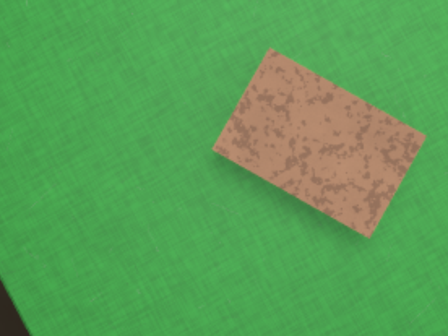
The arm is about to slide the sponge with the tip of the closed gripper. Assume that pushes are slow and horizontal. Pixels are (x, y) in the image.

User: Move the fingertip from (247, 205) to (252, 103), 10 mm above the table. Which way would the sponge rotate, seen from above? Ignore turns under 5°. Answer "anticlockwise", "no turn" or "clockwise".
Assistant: clockwise
